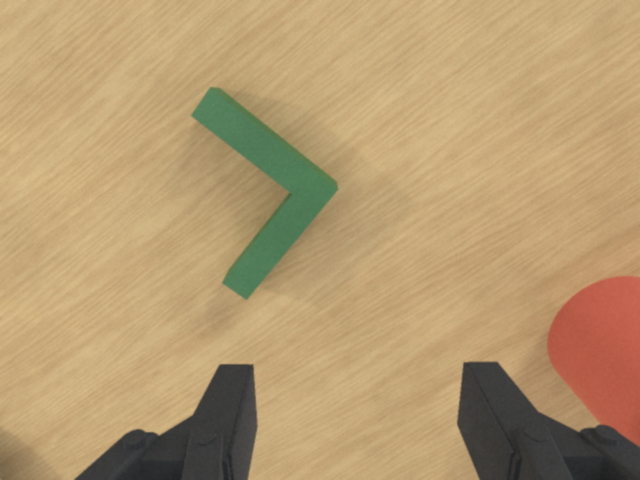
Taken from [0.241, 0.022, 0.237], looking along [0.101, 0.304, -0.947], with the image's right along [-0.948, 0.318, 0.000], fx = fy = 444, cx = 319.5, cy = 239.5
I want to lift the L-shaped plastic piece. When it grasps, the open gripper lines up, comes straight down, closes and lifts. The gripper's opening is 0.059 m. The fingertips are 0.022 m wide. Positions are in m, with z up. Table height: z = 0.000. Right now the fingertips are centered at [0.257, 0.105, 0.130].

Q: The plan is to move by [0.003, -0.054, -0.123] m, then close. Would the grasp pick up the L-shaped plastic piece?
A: No

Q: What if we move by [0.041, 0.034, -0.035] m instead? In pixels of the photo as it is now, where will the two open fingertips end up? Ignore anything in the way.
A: [202, 434] and [350, 433]

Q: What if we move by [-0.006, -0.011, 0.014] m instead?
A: [256, 391] and [491, 388]
